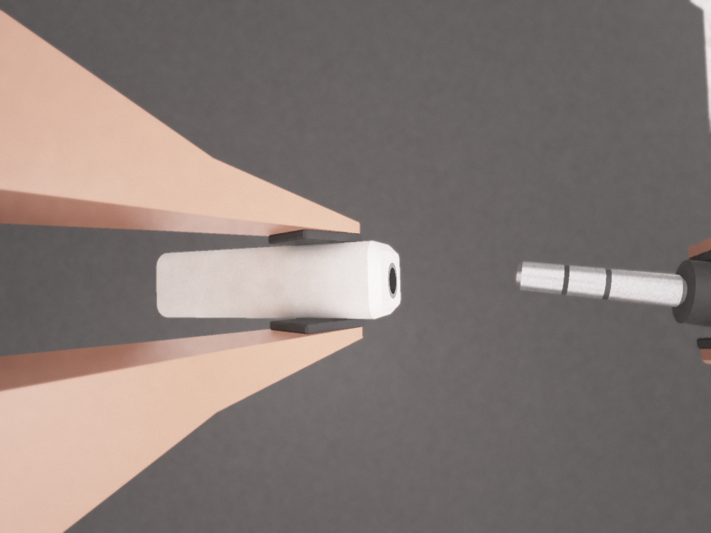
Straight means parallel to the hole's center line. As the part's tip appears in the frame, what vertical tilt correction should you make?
Tip tilted down
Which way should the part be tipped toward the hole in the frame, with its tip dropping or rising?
dropping
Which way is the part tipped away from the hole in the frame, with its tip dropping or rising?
rising
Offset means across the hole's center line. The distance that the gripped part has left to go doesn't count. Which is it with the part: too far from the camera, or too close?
Too close to the camera, 4 mm.
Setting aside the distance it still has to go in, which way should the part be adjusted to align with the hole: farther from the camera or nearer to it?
Farther
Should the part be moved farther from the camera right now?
Yes
